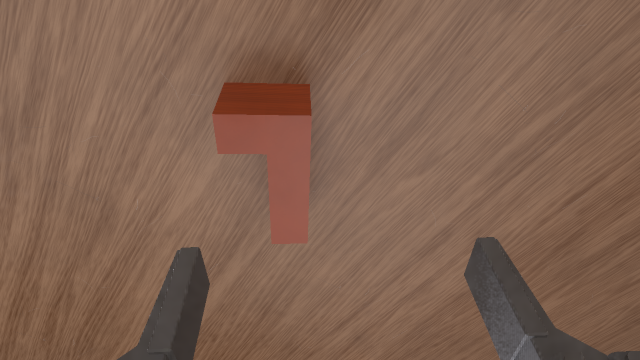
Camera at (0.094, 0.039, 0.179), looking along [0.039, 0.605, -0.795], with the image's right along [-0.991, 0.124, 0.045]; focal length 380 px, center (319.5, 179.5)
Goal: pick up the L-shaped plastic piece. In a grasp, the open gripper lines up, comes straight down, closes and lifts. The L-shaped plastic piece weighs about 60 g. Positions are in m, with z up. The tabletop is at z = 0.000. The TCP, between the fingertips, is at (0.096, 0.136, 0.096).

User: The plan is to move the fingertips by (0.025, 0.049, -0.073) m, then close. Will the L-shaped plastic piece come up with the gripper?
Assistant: Yes.

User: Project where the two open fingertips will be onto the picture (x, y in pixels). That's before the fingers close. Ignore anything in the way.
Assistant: (214, 224) and (369, 220)

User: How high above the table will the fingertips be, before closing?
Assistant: 0.022 m

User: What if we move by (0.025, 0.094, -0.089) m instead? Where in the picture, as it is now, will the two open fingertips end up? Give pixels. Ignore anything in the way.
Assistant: (238, 257) and (368, 252)

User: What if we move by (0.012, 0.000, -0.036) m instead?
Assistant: (193, 199) and (408, 193)

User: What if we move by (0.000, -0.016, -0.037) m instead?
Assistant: (211, 160) and (439, 154)
